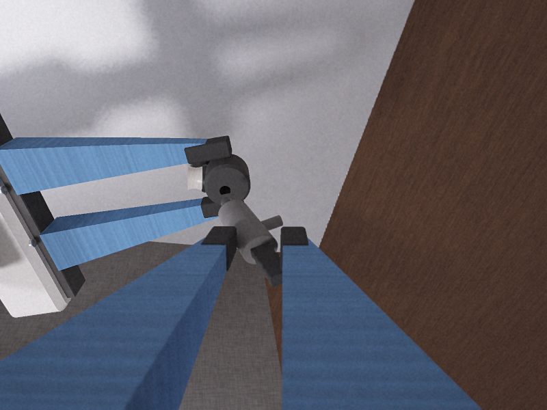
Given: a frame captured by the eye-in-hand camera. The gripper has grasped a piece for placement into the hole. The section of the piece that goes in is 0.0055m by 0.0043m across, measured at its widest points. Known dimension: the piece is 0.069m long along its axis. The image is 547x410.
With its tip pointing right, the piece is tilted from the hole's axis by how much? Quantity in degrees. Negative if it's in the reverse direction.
-15.2
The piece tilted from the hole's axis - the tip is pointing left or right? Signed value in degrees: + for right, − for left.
-15.2
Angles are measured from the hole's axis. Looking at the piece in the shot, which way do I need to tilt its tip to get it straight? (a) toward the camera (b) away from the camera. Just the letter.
a
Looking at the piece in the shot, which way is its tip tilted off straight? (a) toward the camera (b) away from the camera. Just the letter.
b
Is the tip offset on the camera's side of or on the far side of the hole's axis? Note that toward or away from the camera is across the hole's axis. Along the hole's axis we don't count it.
camera's side
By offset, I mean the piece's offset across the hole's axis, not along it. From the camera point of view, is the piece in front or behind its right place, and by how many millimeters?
In front, 1.8 mm
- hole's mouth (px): (225, 190)
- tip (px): (226, 202)
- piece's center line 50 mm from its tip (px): (261, 251)
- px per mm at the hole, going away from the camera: 1.7
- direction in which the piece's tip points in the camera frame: [-0.37, -0.38, 0.85]
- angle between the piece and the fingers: 26.4 degrees
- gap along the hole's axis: 16.5 mm
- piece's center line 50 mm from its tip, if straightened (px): (226, 262)
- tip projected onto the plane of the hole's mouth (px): (225, 187)
